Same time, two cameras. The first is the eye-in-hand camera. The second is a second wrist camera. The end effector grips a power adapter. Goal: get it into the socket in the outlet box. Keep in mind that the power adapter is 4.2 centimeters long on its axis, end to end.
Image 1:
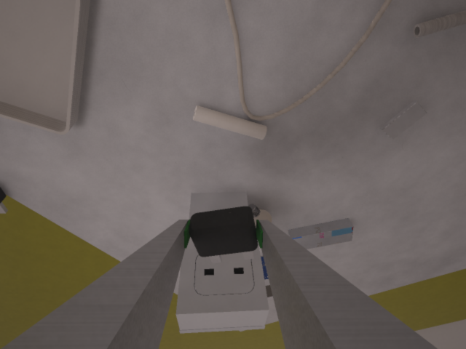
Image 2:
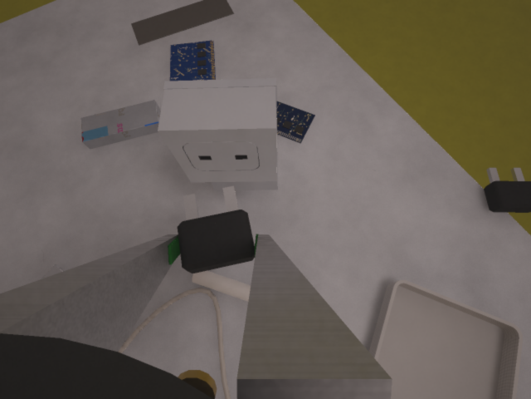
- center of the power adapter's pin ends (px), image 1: [233, 258]
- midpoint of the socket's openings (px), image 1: [224, 271]
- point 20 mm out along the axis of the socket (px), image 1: [224, 256]
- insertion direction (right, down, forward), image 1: [-0.04, 0.76, 0.65]
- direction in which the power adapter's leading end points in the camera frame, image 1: [0.18, 0.76, 0.62]
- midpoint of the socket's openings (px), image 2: [223, 157]
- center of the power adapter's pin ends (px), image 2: [209, 191]
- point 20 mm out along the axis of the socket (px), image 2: [221, 187]
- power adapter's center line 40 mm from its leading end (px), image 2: [220, 261]
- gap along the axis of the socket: 24 mm
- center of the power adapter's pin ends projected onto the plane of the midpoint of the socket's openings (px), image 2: [212, 153]
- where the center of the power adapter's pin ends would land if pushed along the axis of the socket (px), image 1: [232, 277]
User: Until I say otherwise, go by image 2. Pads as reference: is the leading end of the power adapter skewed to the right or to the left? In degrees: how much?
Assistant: left, 12 degrees
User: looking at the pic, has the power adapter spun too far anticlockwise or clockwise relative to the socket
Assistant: clockwise
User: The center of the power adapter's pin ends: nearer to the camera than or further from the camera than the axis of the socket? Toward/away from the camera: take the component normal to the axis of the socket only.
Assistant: nearer
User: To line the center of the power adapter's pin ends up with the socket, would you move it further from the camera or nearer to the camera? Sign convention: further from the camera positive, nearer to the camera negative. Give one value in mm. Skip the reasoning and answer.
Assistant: 3
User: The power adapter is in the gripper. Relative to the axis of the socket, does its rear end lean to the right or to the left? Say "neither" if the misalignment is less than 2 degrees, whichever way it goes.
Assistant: right
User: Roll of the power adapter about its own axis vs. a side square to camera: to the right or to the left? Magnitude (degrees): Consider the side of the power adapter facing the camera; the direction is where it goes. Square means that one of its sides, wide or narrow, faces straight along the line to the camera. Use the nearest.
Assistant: left, 6 degrees
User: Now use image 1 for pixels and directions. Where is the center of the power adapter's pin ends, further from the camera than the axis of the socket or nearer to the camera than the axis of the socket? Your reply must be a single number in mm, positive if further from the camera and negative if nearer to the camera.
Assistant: -4
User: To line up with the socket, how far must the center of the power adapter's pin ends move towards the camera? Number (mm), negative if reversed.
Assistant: -4
